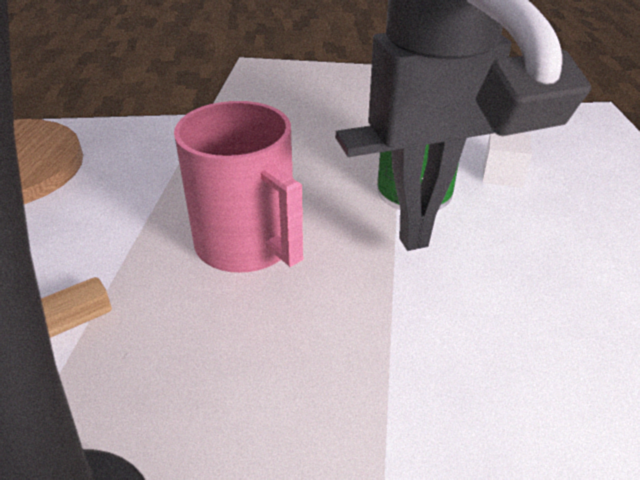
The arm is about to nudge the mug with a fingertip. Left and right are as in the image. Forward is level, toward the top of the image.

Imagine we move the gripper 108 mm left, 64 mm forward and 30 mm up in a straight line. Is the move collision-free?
No.
